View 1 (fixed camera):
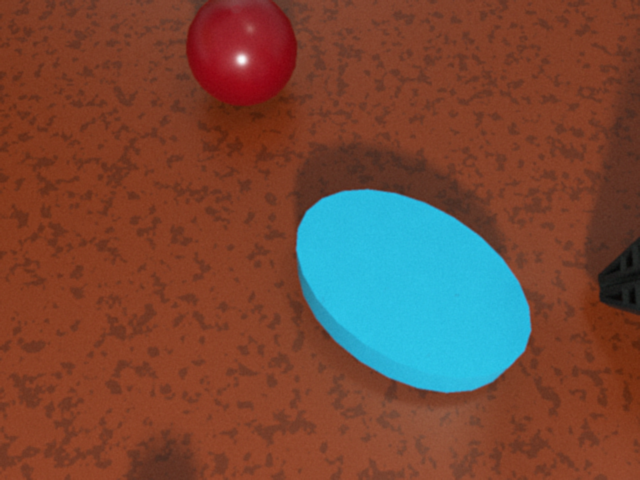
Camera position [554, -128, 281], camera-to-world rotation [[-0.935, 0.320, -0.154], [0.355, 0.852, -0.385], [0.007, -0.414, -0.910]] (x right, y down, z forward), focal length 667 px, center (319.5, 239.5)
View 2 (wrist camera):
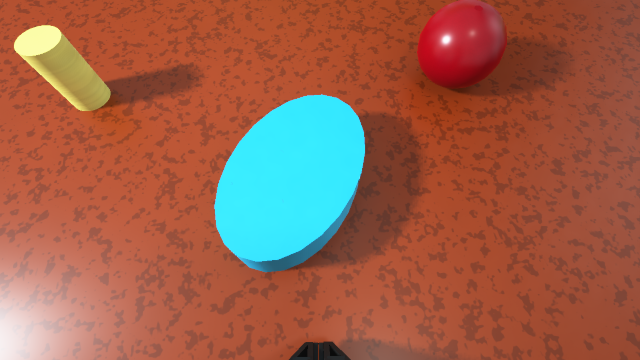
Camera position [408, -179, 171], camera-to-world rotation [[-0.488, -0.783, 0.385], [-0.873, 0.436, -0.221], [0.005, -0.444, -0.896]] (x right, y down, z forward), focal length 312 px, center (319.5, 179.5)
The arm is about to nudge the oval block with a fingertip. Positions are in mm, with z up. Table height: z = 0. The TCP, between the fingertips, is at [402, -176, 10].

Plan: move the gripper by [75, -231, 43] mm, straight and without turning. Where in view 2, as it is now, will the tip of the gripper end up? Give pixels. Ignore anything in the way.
[602, 4]

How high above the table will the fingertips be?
54 mm

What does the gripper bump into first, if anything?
Nothing

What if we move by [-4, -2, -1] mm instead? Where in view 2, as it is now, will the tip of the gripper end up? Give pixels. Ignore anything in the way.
[326, 355]
